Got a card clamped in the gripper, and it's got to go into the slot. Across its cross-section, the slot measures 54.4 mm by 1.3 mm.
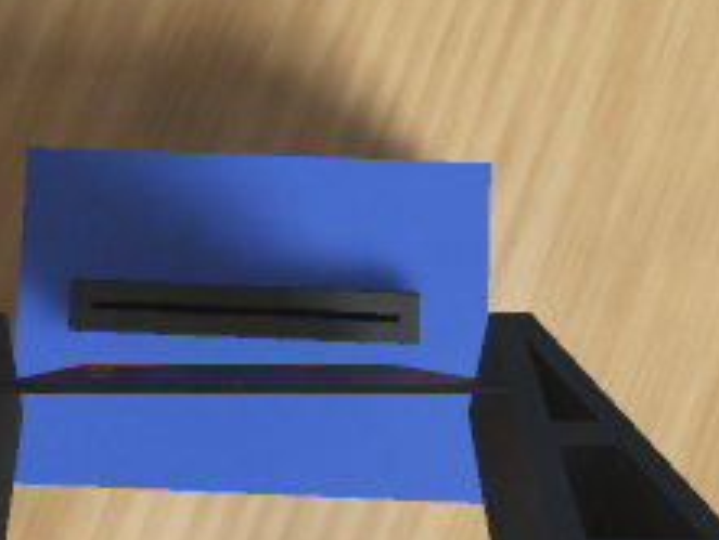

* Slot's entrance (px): (244, 311)
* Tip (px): (238, 366)
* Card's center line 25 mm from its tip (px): (240, 371)
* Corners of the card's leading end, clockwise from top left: (91, 364), (385, 364), (385, 369), (91, 369)
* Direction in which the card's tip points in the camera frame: [0.00, 0.10, 0.99]
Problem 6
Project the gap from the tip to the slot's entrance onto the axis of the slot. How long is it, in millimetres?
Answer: Unclear when looking along the axis: about 0 to 16 mm. A look from the side would settle it.
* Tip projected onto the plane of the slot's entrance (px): (238, 366)
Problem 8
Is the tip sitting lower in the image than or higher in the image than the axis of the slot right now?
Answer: Lower
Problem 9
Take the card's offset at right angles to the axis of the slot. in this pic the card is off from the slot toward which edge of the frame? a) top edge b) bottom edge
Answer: b
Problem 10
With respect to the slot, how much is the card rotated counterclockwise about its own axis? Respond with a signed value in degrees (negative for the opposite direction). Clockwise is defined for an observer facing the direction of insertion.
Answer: +2
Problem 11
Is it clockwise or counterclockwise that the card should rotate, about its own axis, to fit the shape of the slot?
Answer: Clockwise
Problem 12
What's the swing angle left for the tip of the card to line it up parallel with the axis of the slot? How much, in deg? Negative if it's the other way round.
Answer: -1
